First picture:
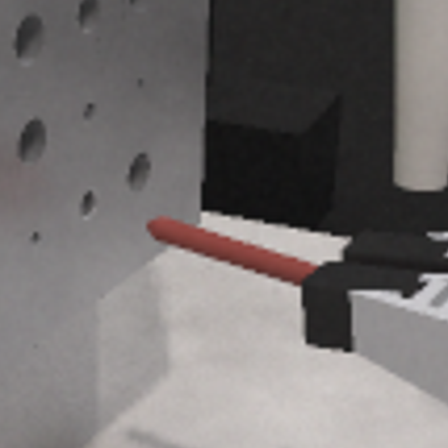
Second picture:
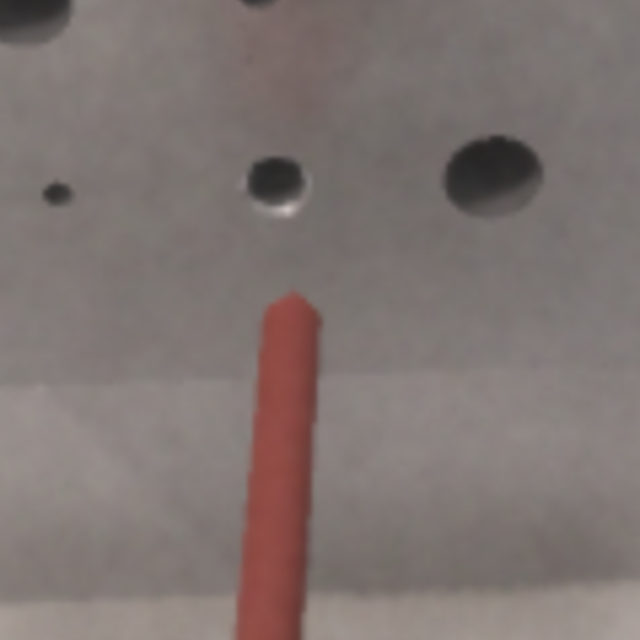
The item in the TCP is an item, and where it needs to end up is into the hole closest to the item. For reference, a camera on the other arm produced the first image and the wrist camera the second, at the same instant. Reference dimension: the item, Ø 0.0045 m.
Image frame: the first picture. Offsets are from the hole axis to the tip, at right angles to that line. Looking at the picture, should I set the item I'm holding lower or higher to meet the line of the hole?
higher
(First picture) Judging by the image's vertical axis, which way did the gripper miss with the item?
Down
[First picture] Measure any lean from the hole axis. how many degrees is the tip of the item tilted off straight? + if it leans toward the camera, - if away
-1.5°
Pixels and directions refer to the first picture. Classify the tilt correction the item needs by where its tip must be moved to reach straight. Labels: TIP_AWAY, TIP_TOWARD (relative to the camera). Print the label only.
TIP_TOWARD
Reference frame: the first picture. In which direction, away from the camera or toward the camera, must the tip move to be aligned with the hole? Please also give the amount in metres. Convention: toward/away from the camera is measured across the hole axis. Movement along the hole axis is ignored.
toward, 0.0021 m
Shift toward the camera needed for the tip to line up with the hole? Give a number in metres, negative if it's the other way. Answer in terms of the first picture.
+0.0021
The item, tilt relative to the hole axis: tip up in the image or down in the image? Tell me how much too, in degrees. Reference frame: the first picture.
up, 3.0 degrees
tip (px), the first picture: (147, 224)
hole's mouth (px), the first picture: (90, 204)
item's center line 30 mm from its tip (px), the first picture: (295, 271)
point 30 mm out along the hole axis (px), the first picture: (237, 241)
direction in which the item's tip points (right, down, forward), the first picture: [-0.84, -0.31, 0.44]
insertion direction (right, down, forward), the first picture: [-0.87, -0.26, 0.43]
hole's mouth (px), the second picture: (276, 186)
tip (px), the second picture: (293, 296)
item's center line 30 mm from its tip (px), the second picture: (270, 611)
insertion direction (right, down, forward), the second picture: [-0.03, -0.76, 0.65]
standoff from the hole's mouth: 0.0112 m
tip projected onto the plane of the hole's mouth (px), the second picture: (294, 204)
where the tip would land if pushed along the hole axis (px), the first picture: (94, 211)
